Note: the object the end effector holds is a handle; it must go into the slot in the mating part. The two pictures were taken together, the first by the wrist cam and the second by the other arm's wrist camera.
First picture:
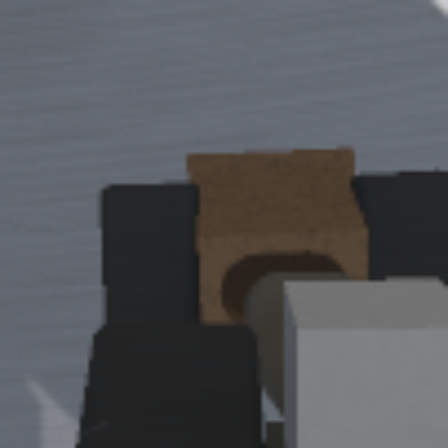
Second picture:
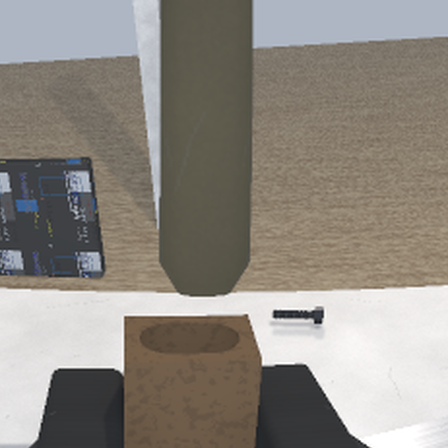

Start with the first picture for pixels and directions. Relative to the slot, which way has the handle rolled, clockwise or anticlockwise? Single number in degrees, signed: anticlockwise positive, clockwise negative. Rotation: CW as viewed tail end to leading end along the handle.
-2

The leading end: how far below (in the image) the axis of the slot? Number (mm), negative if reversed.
-0.7

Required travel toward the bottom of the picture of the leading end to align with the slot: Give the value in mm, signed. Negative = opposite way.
0.7

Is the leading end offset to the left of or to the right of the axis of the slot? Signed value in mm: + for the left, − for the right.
-1.7

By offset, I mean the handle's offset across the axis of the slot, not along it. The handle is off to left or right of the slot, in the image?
Right

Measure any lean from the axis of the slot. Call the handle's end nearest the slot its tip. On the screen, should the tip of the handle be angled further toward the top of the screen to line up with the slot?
Yes

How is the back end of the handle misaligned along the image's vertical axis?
Tilted up
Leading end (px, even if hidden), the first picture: (304,301)
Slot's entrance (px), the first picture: (284,291)
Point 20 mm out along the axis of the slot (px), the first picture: (293,344)
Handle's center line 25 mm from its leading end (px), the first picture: (316,336)
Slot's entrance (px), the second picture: (189,337)
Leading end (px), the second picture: (203,291)
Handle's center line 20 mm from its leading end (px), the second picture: (206,139)
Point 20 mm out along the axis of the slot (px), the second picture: (194,196)
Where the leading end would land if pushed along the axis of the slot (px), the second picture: (202,335)
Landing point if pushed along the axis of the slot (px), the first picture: (300,285)
